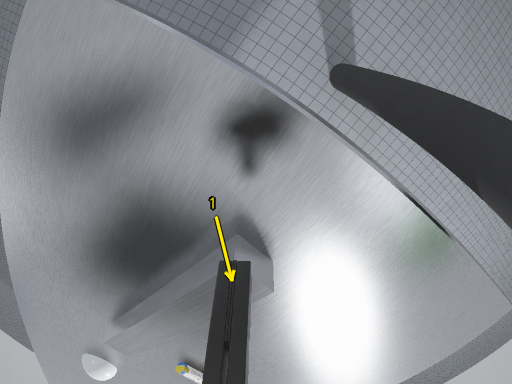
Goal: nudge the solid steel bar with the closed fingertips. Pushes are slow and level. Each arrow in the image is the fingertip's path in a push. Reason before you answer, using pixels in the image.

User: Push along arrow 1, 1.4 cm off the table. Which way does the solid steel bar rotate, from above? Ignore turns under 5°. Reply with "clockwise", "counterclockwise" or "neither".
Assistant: Center of mass: [165, 316]
Path: [216, 217] to [231, 279]
Looking along the push, its line passes 6.6 cm left of the center of mass.
Pushing on the left turns it clockwise.
Answer: clockwise
